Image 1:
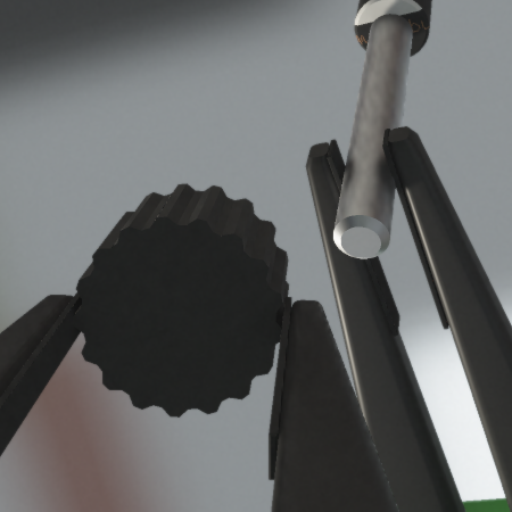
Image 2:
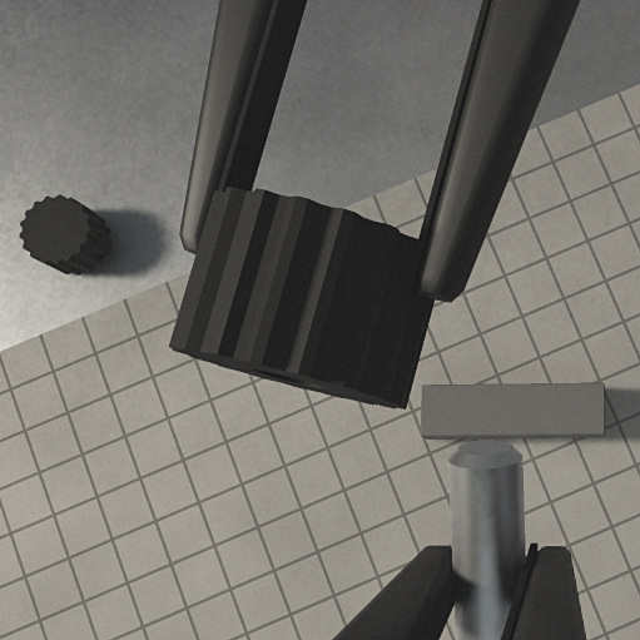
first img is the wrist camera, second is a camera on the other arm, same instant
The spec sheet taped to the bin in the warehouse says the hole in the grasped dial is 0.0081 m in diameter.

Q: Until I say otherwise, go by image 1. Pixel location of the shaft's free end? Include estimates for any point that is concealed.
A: (360, 242)

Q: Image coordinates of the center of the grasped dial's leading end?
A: (196, 274)

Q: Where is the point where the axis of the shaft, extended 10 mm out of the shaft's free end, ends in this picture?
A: (353, 293)

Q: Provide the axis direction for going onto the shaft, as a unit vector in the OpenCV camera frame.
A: [0.15, -0.59, 0.79]

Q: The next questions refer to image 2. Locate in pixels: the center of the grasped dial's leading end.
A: (290, 379)

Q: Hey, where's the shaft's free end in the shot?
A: (485, 447)

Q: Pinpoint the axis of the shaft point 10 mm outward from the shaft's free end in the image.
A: (481, 353)

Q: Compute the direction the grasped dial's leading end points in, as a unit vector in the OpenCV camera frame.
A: [-0.23, 0.96, -0.13]

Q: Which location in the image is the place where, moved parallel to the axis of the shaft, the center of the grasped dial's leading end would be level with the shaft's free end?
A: (294, 435)

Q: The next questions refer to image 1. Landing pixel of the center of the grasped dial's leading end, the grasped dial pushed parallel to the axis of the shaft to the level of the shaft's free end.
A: (206, 244)

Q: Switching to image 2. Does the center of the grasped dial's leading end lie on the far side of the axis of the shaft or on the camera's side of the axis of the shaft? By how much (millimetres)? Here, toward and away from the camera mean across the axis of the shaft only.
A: Far side, 9.3 mm

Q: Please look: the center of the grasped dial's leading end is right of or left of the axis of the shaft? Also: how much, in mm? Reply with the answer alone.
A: Left, 19.8 mm

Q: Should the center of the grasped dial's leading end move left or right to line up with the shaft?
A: Right

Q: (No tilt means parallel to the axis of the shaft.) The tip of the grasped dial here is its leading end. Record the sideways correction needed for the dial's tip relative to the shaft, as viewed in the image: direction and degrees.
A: Right, 18°

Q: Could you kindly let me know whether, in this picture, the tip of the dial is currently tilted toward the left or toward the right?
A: The tip is tilted toward the left.

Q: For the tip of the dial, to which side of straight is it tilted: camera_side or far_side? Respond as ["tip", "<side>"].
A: ["tip", "camera_side"]

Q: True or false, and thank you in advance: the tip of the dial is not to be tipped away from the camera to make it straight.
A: False

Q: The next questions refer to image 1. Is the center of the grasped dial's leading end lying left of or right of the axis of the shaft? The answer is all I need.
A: Left
